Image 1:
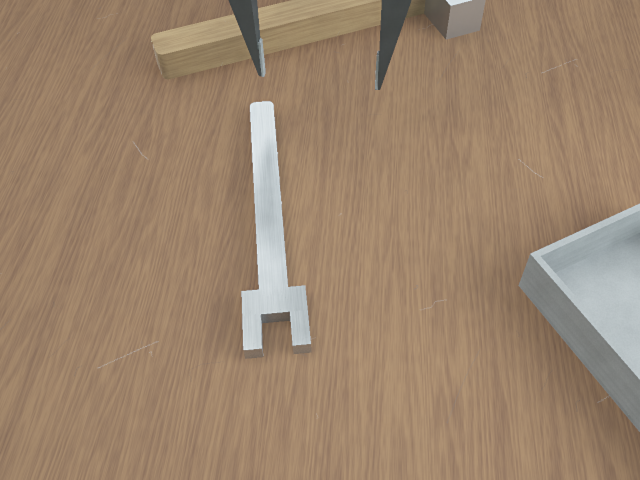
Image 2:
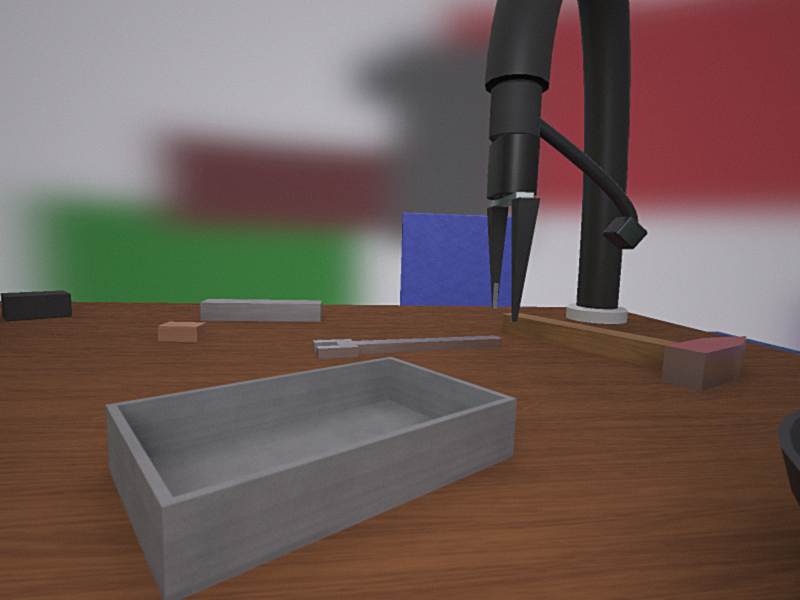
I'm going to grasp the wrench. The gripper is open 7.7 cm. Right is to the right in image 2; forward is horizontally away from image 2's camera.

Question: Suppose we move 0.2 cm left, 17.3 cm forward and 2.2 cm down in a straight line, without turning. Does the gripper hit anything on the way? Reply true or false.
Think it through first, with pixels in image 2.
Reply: Path of the gripper's tip: [503, 314] to [474, 310]
Height above the table: 4.2 cm to 2.1 cm
Nothing is in the way.
Answer: false
